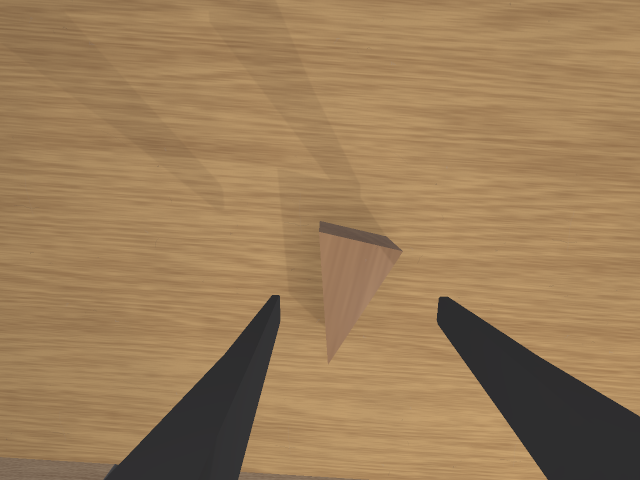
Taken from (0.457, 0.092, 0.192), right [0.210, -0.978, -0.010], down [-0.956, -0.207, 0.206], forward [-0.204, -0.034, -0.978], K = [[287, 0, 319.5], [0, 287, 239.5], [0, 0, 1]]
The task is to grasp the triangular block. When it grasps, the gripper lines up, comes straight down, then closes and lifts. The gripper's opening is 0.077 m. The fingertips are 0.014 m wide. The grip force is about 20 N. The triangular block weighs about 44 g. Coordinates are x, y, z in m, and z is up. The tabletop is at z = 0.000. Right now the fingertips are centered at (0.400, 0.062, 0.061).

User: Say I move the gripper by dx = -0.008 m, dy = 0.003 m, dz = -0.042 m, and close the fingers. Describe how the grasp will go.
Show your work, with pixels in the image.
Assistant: Open fingertips: (283, 289) and (404, 290)
Their height above the table: 0.019 m
Way in: clear.
The fingers overlap it by 0.023 m from their tips.
Width at the pads: 0.029 m
Once gripped, the pads press on it about 15° from head-on.
Weight: about 44 g
Center of mass: (346, 273), 0.012 m horizontally from the middle of where it's gripped
The pads can hold that.
Answer: It's held firmly, and lifts cleanly.
